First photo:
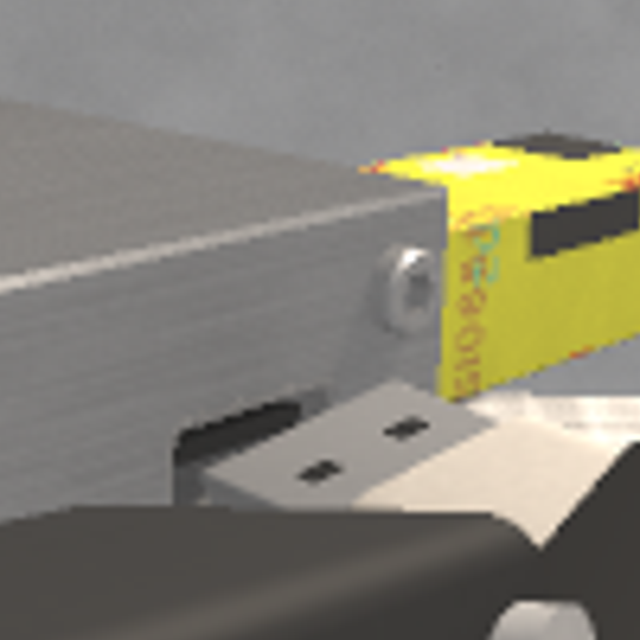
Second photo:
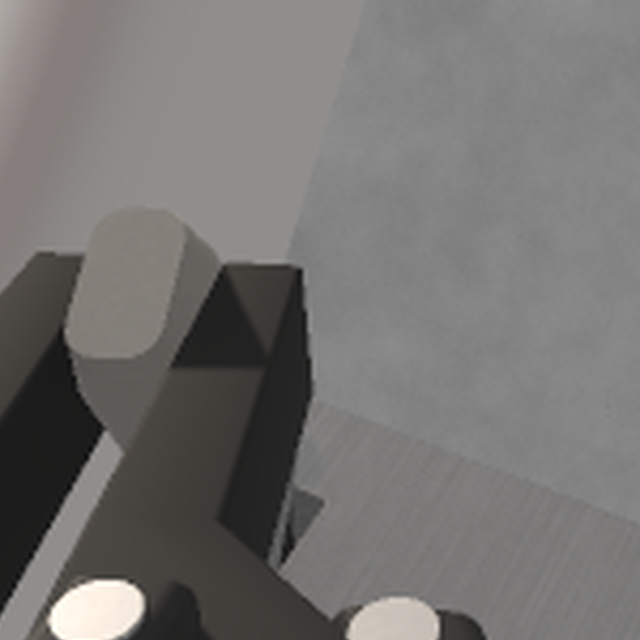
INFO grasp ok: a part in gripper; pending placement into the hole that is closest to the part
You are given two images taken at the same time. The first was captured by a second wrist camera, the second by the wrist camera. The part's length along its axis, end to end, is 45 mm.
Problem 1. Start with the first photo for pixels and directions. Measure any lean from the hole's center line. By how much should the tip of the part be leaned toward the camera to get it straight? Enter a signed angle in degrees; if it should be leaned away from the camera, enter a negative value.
18.8°
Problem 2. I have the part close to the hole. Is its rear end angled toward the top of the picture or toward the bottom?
Bottom
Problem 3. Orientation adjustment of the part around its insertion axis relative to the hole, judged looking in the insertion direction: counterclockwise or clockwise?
clockwise
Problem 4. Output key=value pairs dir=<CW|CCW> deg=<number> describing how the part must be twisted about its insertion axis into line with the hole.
dir=CW deg=18.0
